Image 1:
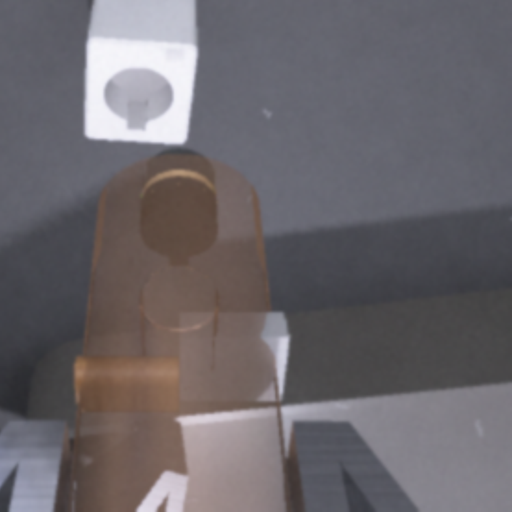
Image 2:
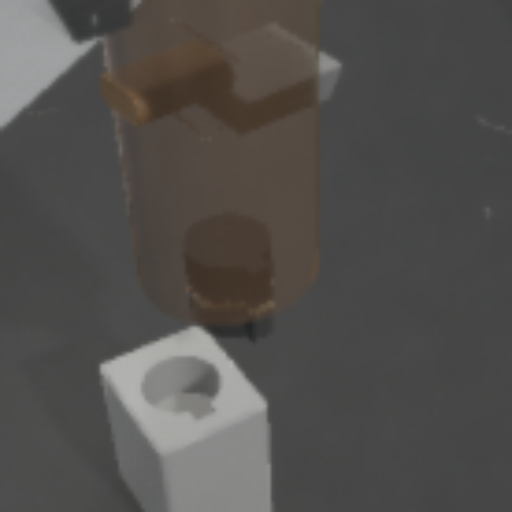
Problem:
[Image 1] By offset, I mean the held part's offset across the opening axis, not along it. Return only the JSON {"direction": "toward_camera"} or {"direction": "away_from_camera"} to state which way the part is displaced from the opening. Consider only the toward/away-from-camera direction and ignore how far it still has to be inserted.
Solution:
{"direction": "away_from_camera"}
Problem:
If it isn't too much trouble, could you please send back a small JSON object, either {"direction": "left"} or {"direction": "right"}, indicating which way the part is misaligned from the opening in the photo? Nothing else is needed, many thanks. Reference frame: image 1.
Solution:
{"direction": "right"}
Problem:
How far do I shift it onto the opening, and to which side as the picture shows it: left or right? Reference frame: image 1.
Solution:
5 mm to the left
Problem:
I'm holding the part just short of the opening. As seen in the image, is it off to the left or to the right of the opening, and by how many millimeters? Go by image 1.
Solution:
To the right, 5 mm
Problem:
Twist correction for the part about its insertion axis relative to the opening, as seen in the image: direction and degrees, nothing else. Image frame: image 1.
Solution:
clockwise 5.1°
